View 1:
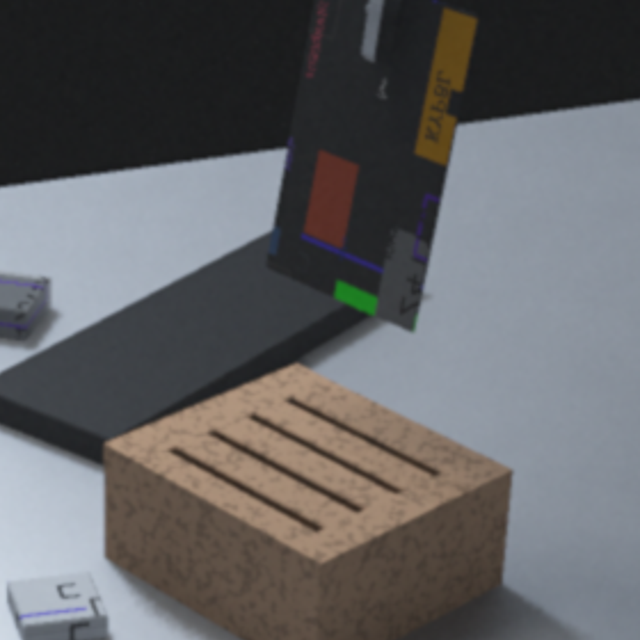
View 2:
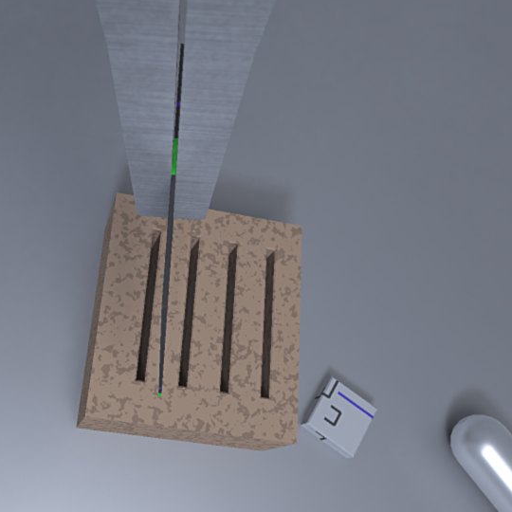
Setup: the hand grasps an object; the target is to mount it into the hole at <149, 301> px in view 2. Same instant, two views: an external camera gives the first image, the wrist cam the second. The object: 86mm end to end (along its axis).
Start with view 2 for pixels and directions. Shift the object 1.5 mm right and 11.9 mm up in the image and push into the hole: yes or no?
No. Swing the object's upper end 11° right, pivoting on its lower end. Then make that move, and push it straight in.
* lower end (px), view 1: [338, 299]
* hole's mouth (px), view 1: [362, 434]
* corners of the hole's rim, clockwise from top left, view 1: [285, 400], [293, 396], [441, 471], [433, 475]
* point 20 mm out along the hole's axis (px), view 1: [366, 370]
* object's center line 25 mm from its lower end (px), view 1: [355, 211]
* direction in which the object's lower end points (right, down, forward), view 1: [-0.17, 0.92, 0.34]
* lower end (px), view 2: [166, 305]
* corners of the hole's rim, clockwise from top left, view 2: [153, 228], [161, 230], [145, 380], [135, 379]
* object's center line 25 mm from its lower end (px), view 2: [167, 277]
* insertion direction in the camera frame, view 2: [-0.21, 0.36, 0.91]
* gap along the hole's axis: 36.7 mm
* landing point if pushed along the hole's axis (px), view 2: [144, 333]
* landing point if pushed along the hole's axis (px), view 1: [331, 418]
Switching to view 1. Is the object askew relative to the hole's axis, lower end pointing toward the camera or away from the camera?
toward
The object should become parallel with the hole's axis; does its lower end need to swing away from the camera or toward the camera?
away
